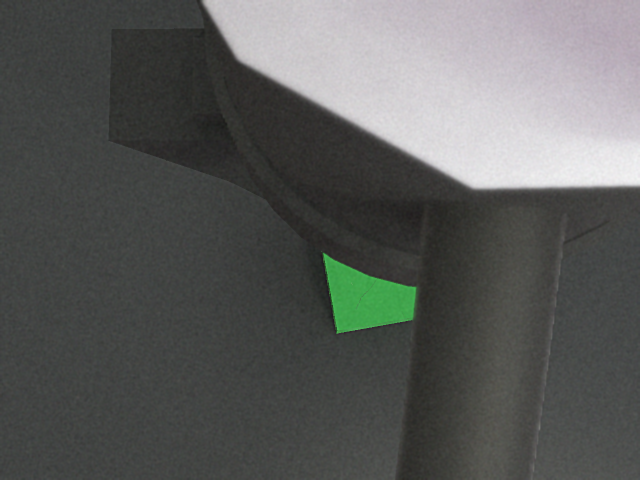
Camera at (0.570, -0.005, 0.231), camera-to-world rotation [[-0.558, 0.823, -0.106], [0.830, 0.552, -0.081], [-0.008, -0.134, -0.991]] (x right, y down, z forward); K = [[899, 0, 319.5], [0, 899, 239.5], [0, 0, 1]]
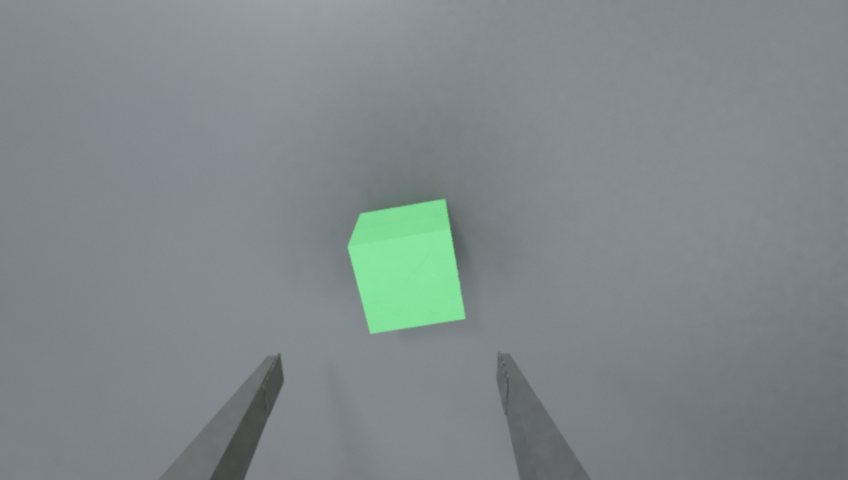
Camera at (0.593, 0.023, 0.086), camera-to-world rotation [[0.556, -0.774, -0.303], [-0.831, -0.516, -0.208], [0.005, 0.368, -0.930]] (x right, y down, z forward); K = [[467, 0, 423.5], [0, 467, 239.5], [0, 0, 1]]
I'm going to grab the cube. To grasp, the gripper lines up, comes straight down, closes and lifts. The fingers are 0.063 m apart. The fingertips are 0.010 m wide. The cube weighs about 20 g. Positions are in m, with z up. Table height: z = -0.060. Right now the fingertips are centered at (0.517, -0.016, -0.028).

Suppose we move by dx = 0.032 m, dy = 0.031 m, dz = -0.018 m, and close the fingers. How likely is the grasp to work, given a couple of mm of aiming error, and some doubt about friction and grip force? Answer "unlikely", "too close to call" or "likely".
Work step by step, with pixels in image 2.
Open fingertips: (256, 205) and (469, 203)
Their height above the table: 0.014 m
Way in: clear.
The fingers overlap it by 0.014 m from their tips.
They meet a corner or a slope.
That's too steep for friction to hold.
Answer: unlikely
